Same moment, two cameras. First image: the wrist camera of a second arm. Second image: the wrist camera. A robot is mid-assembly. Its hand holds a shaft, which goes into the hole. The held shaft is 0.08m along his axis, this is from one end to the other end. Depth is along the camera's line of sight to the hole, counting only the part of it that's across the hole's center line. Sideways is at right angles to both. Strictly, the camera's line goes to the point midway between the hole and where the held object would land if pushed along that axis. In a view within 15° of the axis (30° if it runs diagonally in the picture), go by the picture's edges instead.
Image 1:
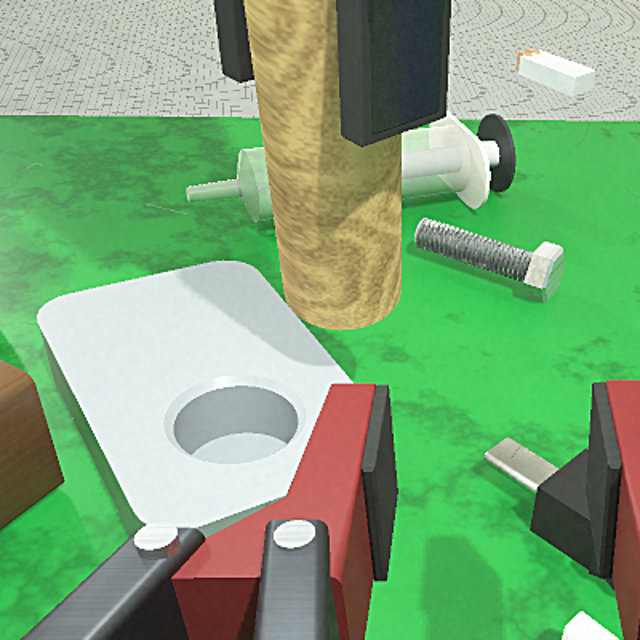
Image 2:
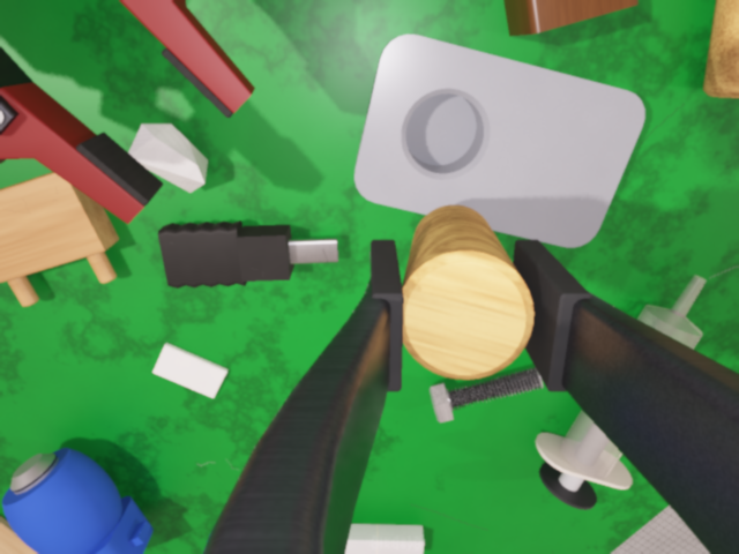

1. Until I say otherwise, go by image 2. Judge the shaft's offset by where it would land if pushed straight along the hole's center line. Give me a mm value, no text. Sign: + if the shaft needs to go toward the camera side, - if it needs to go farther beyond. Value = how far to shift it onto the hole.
28.5
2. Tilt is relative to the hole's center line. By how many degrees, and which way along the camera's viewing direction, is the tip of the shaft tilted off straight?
11° away from the camera
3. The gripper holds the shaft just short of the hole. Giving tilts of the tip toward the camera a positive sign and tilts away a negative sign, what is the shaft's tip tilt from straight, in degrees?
-11°
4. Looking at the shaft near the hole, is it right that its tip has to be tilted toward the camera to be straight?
Yes
